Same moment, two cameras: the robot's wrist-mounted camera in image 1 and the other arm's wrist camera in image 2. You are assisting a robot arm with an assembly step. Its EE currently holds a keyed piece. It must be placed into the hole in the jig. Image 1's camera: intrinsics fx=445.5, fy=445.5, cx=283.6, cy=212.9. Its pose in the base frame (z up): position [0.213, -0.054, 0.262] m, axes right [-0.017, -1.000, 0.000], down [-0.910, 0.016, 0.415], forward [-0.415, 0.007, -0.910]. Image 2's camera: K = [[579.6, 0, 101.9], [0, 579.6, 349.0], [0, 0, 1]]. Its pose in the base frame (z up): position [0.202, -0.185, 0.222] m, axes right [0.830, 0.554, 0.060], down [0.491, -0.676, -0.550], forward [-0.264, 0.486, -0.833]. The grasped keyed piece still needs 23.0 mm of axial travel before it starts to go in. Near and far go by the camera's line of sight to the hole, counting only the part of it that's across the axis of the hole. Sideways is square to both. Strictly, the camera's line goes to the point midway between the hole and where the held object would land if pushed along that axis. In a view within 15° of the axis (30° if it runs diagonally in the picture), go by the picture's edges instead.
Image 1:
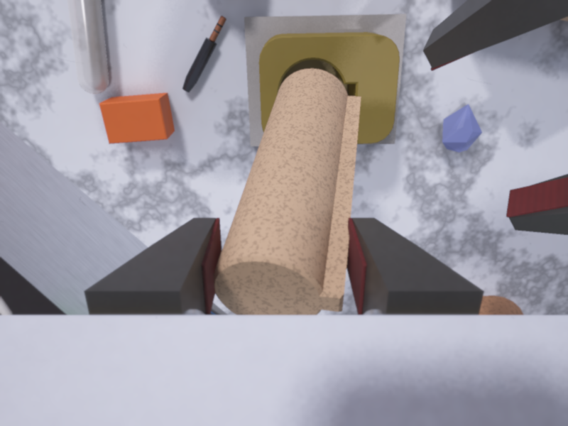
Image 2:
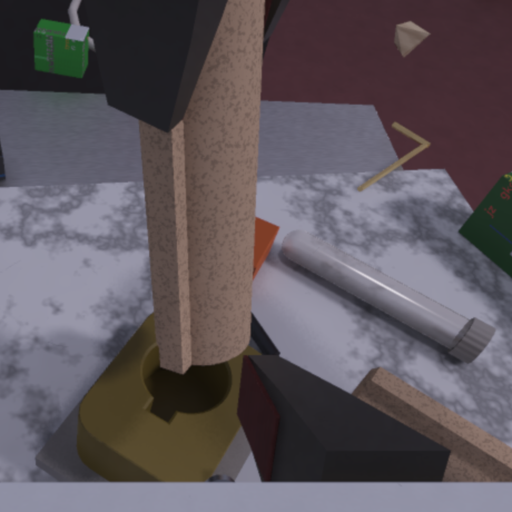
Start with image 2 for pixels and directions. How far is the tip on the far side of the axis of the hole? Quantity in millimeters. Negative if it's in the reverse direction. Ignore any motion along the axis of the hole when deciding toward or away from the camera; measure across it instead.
1
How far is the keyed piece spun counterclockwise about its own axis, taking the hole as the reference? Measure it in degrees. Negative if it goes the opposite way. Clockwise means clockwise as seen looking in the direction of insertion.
-1
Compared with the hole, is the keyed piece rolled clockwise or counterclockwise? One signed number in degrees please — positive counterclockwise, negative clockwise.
-1
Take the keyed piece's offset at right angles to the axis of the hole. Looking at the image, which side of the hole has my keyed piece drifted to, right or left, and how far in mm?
Right, 1 mm
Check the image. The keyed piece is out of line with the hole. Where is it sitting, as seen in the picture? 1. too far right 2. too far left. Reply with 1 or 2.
1
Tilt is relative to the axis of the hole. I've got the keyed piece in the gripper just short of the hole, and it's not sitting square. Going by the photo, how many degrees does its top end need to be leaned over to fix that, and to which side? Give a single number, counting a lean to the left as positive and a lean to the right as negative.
-16°
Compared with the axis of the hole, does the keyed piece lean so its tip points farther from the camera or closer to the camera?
Closer
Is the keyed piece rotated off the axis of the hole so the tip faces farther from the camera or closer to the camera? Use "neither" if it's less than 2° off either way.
Closer
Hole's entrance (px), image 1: (312, 94)
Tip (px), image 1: (312, 101)
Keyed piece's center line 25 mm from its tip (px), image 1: (305, 132)
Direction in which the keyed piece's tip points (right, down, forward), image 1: [0.17, -0.68, 0.71]
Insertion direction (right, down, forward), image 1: [0.00, -0.41, 0.91]
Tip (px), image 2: (202, 337)
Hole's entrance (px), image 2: (186, 373)
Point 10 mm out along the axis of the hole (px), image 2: (191, 358)
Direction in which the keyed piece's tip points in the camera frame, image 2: [0.12, 0.79, 0.61]
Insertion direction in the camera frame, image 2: [-0.06, 0.55, 0.83]
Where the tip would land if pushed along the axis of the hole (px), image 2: (189, 372)
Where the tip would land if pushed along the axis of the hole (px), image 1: (310, 92)
